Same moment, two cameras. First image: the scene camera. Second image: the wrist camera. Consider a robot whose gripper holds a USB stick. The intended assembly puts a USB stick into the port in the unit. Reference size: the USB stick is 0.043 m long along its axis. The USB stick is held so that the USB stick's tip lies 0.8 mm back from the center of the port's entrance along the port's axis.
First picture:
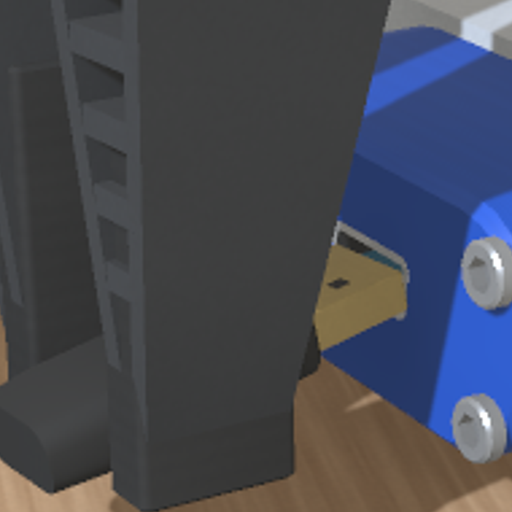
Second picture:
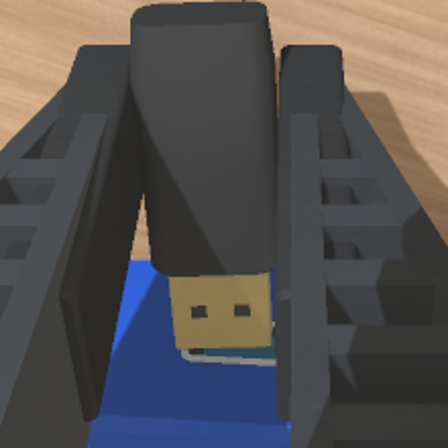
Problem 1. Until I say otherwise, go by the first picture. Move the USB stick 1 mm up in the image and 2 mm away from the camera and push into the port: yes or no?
No. Tilt the USB stick's rear end 11° up in the image and 2° towards the camera, pivoting on its tip. Twist it 4° clockwise, as seen from its rear end. Then make that move, and slide it straight in.
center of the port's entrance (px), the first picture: x=368, y=269
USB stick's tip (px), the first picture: x=372, y=275
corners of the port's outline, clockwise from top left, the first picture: x=337, y=227, x=403, y=266, x=401, y=312, x=336, y=272
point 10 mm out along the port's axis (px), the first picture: x=287, y=287
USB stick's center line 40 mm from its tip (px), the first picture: x=45, y=430
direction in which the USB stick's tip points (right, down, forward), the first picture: [0.85, -0.43, 0.31]
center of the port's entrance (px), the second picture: x=239, y=341
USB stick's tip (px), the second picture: x=225, y=337
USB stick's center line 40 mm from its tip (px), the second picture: x=201, y=42
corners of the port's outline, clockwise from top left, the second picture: x=193, y=322, x=290, y=328, x=288, y=360, x=187, y=355
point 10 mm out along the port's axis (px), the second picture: x=237, y=286
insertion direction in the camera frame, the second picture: [0.00, 0.83, 0.55]
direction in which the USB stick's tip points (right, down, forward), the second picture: [0.04, 0.93, 0.38]
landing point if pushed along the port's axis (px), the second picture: x=225, y=341
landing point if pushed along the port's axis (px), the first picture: x=378, y=274

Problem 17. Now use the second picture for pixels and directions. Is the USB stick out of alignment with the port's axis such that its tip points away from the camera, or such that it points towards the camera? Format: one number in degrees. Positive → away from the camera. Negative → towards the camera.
-12

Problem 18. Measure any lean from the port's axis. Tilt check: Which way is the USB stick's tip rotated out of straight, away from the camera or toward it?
The tip is rotated 12° toward the camera.
